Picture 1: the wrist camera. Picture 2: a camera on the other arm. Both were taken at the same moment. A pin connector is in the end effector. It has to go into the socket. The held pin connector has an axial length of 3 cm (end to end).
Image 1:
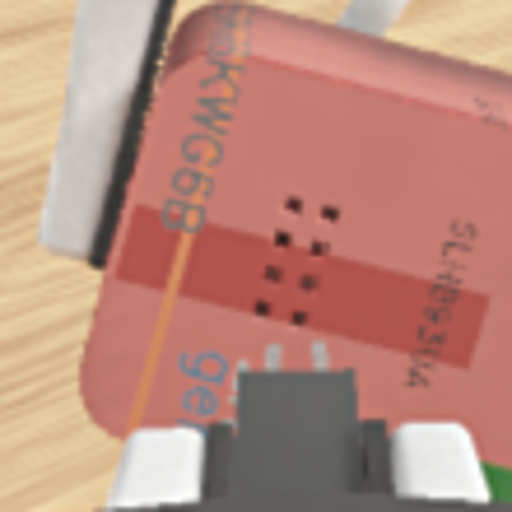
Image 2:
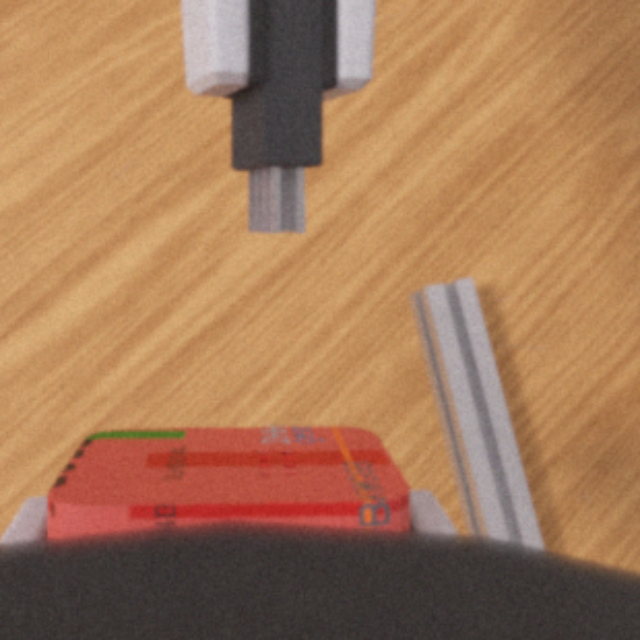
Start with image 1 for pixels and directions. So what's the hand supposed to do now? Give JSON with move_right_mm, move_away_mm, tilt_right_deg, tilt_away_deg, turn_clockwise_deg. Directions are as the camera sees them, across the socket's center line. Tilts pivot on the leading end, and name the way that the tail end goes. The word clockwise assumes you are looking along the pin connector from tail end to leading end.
{"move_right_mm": 0.0, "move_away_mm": 0.0, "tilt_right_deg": 0, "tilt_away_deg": 0, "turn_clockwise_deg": 16}
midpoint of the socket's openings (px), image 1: [295, 262]
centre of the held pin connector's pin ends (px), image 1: [297, 415]
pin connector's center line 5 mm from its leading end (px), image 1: [297, 456]
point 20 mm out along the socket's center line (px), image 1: [296, 388]
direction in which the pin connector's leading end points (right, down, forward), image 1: [-0.04, -0.13, 0.99]
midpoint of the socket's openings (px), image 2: [276, 462]
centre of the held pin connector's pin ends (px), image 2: [275, 232]
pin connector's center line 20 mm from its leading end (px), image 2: [274, 35]
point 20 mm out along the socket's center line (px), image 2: [275, 267]
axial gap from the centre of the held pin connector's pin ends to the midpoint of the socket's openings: 24 mm
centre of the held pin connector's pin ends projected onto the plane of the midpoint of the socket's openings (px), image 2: [276, 462]
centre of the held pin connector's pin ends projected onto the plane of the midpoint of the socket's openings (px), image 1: [295, 263]
